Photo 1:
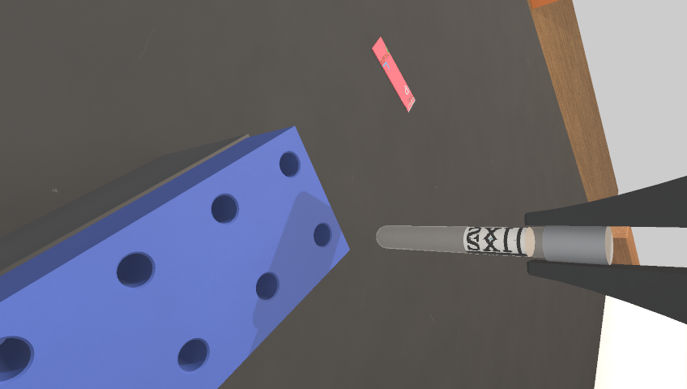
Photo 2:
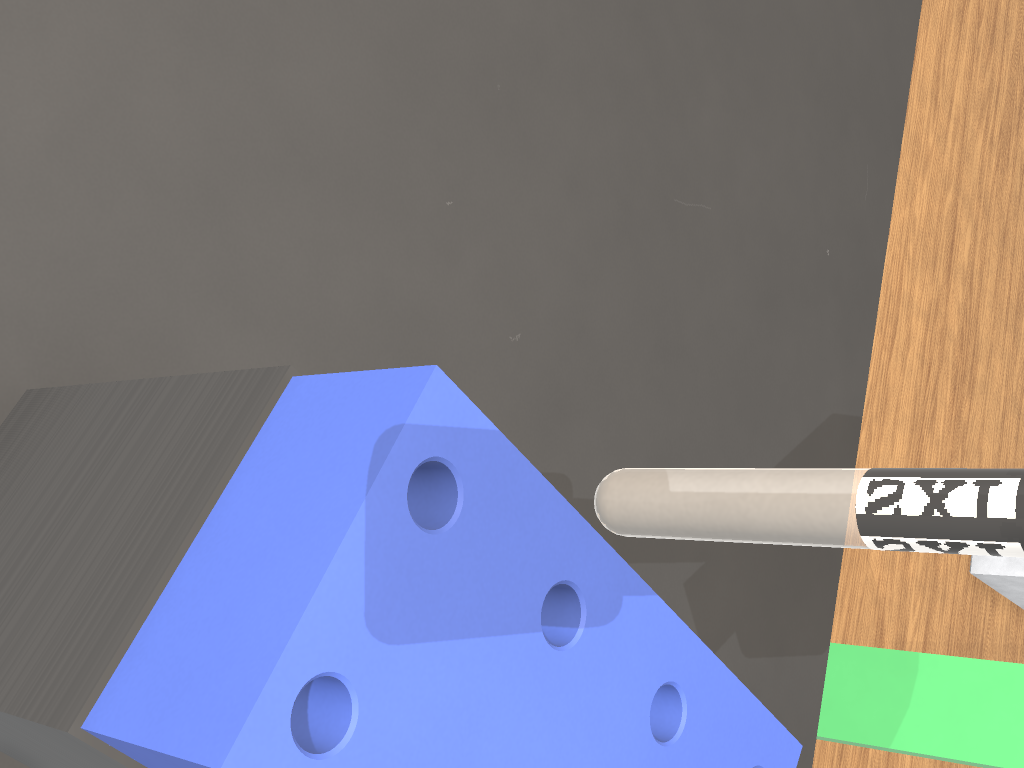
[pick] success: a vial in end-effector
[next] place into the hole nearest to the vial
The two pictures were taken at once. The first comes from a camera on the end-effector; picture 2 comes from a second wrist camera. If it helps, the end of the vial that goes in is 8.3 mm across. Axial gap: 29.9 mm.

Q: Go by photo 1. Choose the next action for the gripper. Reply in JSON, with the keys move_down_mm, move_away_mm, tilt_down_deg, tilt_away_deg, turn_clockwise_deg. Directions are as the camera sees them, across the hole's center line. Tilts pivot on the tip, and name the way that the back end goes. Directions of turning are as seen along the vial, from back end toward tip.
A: {"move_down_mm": 0.2, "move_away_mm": 0.2, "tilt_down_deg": 0, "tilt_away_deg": 0, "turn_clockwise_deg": 0}
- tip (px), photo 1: x=378, y=236
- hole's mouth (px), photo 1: x=323, y=235
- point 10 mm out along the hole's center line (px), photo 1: x=340, y=235
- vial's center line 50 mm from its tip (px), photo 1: x=515, y=241
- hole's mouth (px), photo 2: x=436, y=495
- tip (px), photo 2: x=602, y=501
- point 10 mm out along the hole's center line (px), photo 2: x=487, y=496
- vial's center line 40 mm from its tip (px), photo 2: x=912, y=509
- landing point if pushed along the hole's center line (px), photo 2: x=435, y=497
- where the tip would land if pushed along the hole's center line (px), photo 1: x=322, y=234
